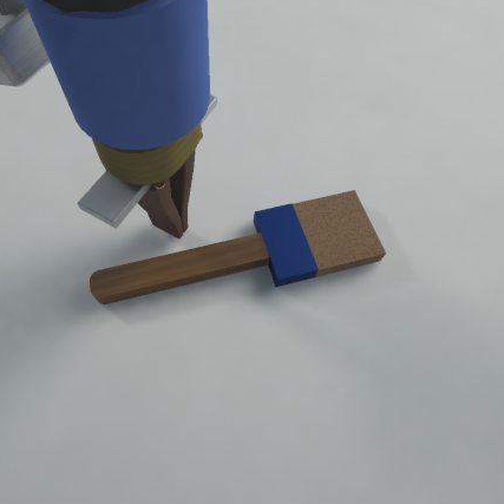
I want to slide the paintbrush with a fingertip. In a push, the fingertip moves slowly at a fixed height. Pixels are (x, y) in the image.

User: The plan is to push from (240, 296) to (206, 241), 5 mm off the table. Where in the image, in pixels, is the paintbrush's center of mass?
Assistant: (265, 248)

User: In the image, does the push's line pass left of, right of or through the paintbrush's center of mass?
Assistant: Left of it

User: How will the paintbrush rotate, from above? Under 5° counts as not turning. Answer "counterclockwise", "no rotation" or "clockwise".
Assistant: clockwise
